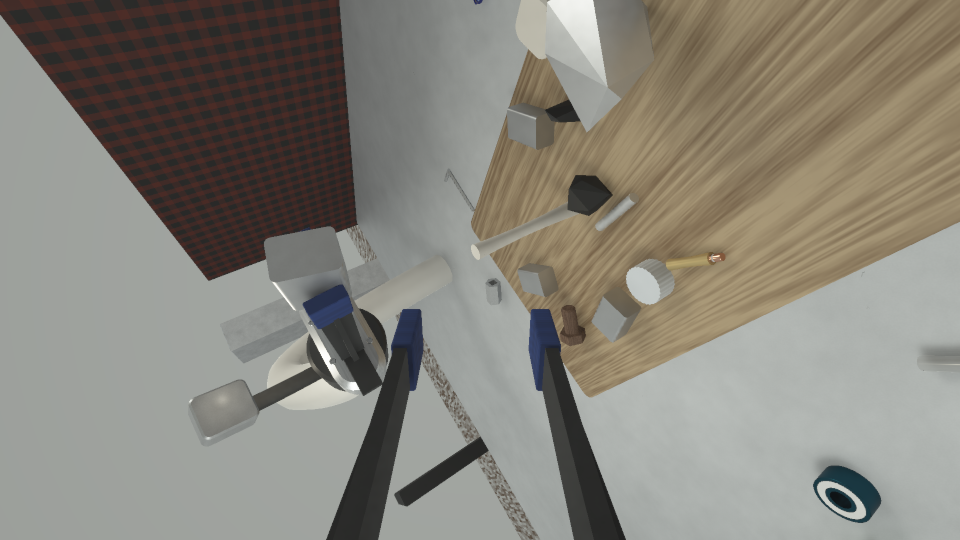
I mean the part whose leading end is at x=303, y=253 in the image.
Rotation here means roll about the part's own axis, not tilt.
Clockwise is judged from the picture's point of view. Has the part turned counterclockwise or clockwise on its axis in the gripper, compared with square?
clockwise
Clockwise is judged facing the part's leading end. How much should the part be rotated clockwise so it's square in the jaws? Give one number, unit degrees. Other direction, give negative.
-16
